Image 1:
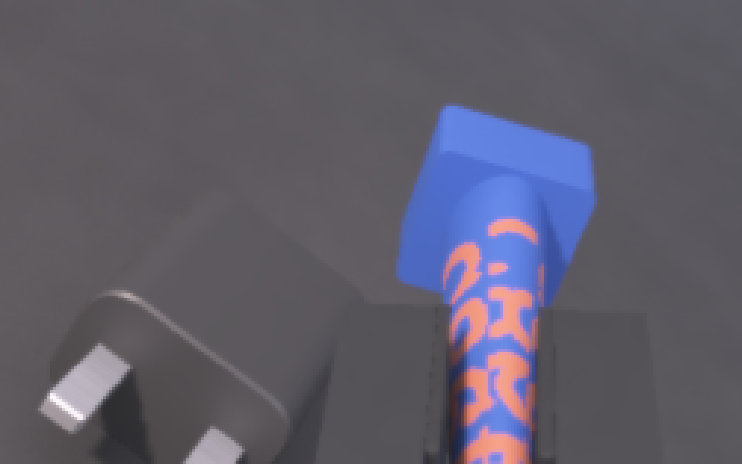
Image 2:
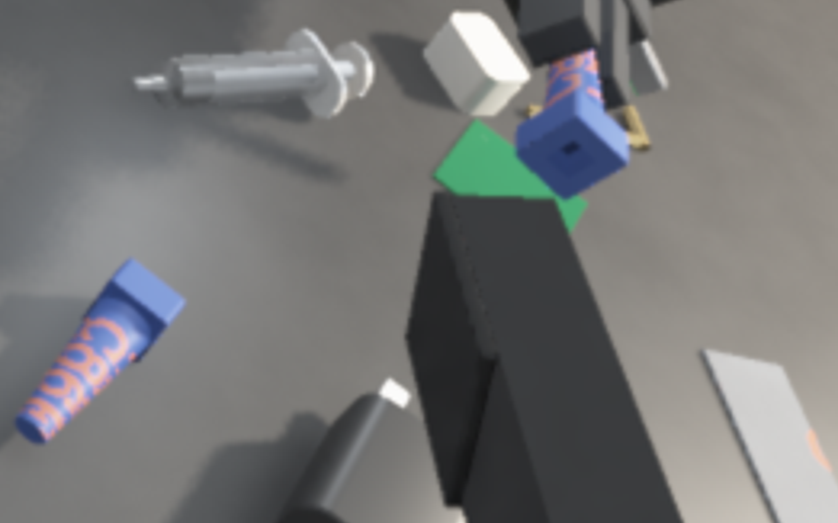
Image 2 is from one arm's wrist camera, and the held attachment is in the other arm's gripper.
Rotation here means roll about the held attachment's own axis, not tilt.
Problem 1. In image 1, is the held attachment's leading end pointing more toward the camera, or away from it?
away
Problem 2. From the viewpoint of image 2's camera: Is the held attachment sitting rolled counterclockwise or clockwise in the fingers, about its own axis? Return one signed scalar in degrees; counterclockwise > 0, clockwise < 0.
17
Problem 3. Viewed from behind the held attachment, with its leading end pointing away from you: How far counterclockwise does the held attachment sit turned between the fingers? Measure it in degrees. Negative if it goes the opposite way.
-17
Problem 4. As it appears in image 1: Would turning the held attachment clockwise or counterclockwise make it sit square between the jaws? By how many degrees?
17° counterclockwise
